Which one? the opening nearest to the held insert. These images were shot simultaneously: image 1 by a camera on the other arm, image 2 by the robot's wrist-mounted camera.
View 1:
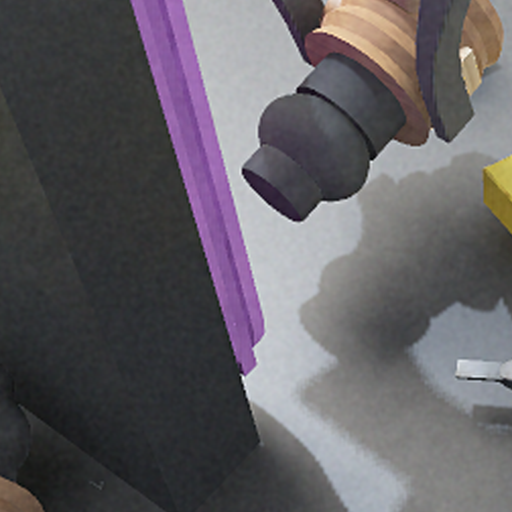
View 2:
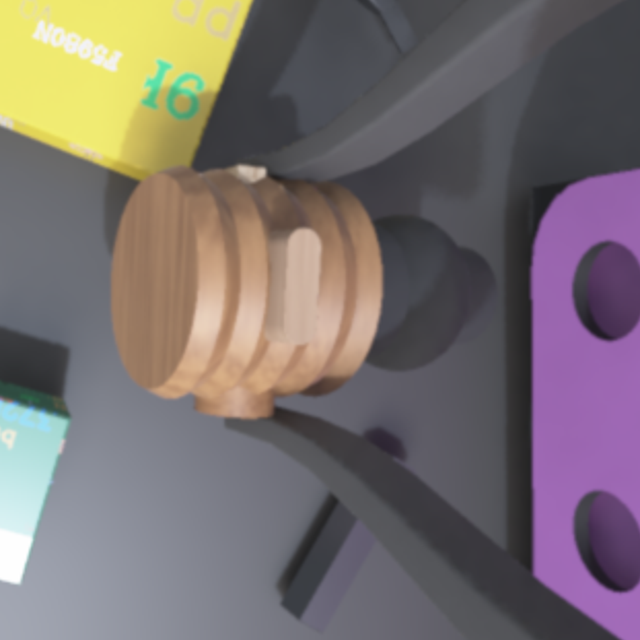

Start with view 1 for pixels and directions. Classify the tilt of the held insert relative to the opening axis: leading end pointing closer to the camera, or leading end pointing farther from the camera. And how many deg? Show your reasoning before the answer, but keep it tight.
Leading end at (271, 195)
50 mm back along its center line: (400, 50)
If it were straight, that would be at (397, 78)
The difference has a component of 26.4 px closer to the camera
At about 2.24 px/mm, that's 26.4 / 2.24 = 11.8 mm
Its tail end leans asin(11.8 / 50) = 14° that way, so its leading end points farther from the camera
=> 14 degrees farther
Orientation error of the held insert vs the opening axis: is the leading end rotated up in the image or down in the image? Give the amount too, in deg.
5 degrees down
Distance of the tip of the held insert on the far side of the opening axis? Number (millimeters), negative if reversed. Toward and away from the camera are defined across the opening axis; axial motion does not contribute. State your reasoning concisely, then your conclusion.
View 1: leading end at (271, 195), opening at (185, 260)
View 2: leading end at (459, 296), opening at (606, 291)
Let g be the gap along the axis, d the offset away from view 1's camera, and s the offset downward in view 1
s ≈ 2.5 mm
In view 1 it looks 25.6 mm out along the axis: 0.93 g - 0.37 d = 25.6
In view 2 it looks 25.4 mm out along the axis: 0.78 g + 0.52 d + 0.36 s = 25.4
Solving: g = 29.0 mm, d = 3.6 mm
=> 3.6
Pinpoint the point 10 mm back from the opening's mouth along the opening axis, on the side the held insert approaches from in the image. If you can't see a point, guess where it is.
(215, 233)
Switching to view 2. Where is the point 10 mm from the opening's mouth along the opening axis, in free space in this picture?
(561, 292)
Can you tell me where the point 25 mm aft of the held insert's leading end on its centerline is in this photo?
(358, 291)
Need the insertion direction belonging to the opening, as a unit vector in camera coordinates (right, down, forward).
[0.99, -0.03, 0.13]
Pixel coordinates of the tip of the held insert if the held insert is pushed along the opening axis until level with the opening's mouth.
(590, 291)
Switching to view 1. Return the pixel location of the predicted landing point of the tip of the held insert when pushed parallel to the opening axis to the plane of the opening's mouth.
(188, 272)
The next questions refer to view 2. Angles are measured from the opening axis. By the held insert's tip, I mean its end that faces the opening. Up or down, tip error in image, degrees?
Down 4°
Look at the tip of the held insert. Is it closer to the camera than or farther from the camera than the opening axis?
farther
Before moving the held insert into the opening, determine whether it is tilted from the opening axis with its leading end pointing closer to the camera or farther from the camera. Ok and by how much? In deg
14 degrees farther
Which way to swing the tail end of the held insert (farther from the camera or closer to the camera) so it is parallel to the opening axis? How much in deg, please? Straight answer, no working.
14 degrees farther
